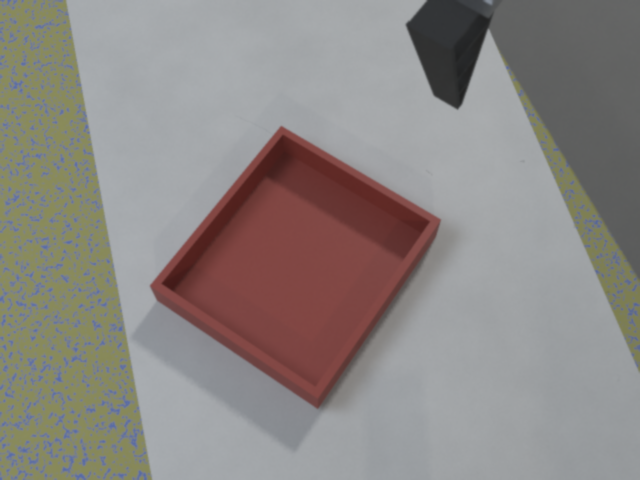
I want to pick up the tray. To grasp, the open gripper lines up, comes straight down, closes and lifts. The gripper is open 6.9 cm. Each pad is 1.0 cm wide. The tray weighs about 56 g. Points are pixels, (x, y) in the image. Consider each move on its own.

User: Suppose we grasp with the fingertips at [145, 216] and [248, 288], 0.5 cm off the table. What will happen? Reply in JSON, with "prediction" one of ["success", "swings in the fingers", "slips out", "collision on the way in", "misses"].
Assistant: {"prediction": "success"}

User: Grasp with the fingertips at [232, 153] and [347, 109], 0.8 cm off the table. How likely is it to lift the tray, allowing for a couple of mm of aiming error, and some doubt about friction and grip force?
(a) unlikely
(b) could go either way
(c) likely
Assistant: a

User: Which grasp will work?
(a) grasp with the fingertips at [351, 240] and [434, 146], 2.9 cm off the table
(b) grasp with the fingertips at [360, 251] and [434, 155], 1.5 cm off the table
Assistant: (b)

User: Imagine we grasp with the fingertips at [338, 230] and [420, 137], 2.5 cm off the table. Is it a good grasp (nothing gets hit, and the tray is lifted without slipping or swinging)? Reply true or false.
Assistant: false

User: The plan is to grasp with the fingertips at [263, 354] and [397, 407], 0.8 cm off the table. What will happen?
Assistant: A finger hits the tray on the way in.

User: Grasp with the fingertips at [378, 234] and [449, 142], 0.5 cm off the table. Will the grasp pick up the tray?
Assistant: Yes.
